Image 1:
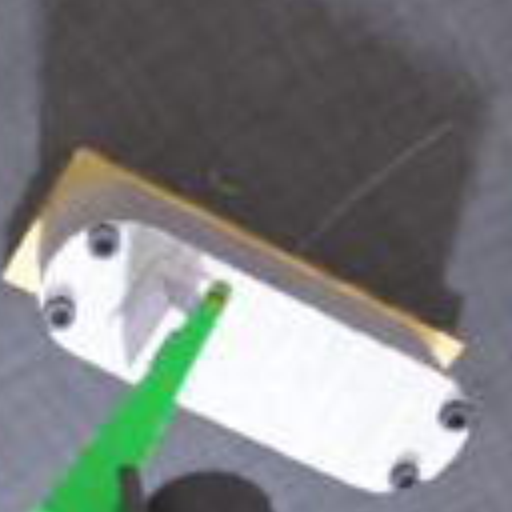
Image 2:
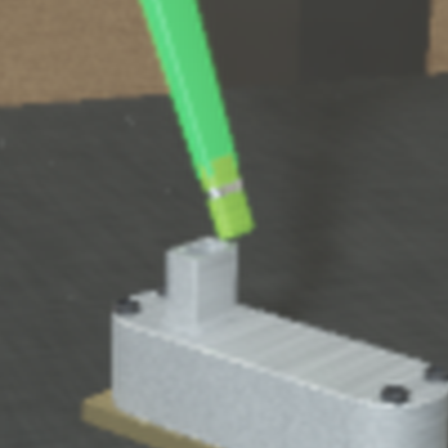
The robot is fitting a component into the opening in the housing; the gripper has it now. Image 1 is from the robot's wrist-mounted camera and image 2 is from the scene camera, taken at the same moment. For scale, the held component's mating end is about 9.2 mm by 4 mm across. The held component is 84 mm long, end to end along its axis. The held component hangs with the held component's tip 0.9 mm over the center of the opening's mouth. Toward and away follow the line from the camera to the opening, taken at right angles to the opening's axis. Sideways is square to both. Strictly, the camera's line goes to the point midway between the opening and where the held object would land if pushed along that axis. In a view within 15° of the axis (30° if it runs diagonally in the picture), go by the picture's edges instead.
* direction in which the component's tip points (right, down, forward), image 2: [0.28, 0.94, 0.17]
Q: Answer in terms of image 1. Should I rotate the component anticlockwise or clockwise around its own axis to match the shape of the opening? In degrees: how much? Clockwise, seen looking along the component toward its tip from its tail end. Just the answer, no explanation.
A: 0.6° anticlockwise
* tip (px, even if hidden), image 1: (211, 304)
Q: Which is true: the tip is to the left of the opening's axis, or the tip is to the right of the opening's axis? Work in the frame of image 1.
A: right
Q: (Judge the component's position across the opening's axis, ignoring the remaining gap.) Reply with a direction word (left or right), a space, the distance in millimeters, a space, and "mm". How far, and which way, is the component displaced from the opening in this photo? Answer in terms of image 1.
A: right 8 mm
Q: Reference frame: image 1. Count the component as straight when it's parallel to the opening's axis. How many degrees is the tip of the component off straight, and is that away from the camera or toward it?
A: 16.1°, away from the camera
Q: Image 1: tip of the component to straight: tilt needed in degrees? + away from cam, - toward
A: -16.1°
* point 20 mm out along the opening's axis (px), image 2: (204, 153)
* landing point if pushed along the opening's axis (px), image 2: (236, 238)
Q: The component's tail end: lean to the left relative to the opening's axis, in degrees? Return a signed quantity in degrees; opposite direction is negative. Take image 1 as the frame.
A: 15.6
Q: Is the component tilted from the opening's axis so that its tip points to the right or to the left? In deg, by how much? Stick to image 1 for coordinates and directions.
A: 15.6° right
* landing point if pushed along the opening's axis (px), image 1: (210, 302)
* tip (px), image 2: (236, 233)
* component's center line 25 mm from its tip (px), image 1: (177, 357)
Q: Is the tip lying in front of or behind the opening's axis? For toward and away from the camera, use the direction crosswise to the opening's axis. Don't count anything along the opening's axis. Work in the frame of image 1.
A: in front
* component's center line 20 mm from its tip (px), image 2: (209, 140)
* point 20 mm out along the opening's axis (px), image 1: (192, 425)
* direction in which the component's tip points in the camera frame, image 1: [0.35, -0.28, 0.90]
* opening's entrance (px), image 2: (203, 248)
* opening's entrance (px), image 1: (171, 355)
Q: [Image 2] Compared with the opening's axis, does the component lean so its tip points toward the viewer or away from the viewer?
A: toward
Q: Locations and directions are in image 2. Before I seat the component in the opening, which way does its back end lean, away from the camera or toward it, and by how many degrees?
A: Away from the camera, by 13.5 degrees.
